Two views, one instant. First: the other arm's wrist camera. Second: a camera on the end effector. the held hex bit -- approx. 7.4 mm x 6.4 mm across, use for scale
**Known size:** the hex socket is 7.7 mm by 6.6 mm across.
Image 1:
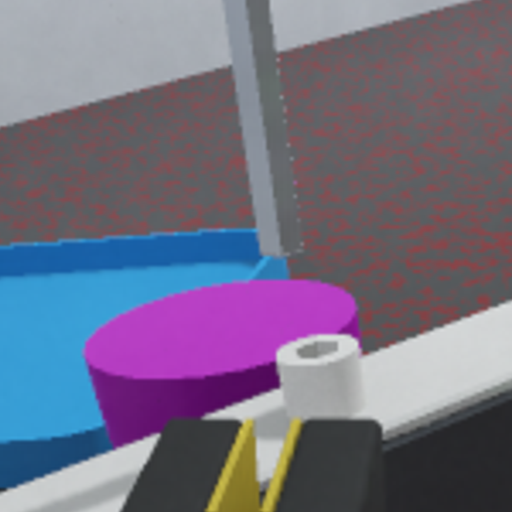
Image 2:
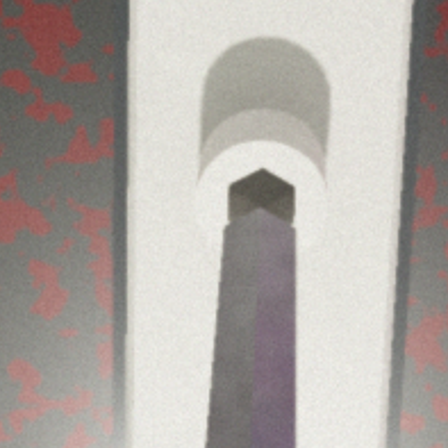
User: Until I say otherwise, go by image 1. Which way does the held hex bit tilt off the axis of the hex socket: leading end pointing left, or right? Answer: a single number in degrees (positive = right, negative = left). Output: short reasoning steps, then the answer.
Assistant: Leading end at [282, 251]
30 mm back along its center line: [253, 49]
If it were straight, that would be at [245, 51]
The difference has a component of 7.8 px right
At about 7.05 px/mm, that's 7.8 / 7.05 = 1.1 mm
Its rear end leans asin(1.1 / 30) = 2° that way, so its leading end points left
Answer: -2

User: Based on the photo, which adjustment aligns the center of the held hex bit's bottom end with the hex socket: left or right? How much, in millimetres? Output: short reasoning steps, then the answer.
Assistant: Leading end at [282, 251], hex socket at [317, 349]
Gap along the axis ≈ 17.0 mm
Pushed straight in, it lands at [301, 355]
Its miss has a component of 16.4 px left
Scale that way ≈ 6.46 px/mm
Offset = 16.4 / 6.46 = 2.5 mm
Answer: Right, 2.5 mm

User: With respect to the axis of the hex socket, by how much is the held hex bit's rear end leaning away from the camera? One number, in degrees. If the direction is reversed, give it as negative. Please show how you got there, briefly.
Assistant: If it were straight, the held hex bit would be seen about 73° from end-on
It's seen about 74° from end-on
Its rear end leans 74 - 73 = 1° away from the camera, so its leading end points toward the camera
Answer: 1

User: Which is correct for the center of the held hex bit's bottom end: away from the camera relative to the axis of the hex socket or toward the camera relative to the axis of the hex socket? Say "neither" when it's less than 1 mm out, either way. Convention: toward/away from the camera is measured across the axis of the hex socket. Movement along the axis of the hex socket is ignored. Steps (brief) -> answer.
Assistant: Image 1: leading end at [282, 251], hex socket at [317, 349]
Image 2: leading end at [259, 243], hex socket at [261, 203]
Let g be the gap along the axis, d the offset away from image 1's camera, and s the offset to the right in image 1
s ≈ -2.5 mm
In image 1 it looks 15.4 mm out along the axis: 0.94 g + 0.35 d = 15.4
In image 2 it looks -0.1 mm across the axis (right is positive): 0.88 d - 0.47 s = -0.1
Solving: g = 16.9 mm, d = -1.4 mm
Answer: Toward
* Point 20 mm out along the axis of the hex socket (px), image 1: [295, 227]
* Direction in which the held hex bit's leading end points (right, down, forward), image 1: [0.08, 0.91, 0.40]
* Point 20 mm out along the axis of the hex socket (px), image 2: [259, 287]
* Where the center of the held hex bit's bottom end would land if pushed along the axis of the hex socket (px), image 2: [261, 175]

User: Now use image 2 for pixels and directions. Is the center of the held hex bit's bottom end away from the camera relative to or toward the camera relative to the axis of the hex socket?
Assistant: Toward

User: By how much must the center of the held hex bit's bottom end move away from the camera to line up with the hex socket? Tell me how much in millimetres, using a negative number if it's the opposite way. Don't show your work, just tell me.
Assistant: 2.9
